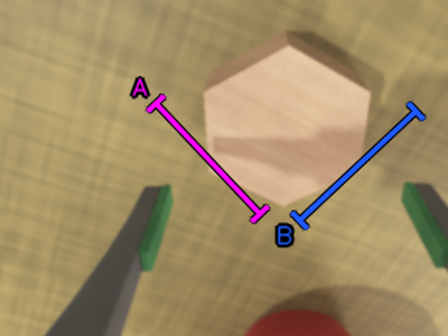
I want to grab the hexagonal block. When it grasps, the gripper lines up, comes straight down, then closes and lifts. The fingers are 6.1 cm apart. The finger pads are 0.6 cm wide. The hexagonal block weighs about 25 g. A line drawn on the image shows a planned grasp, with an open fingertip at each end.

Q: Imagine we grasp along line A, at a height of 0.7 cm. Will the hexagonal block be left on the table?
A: Yes
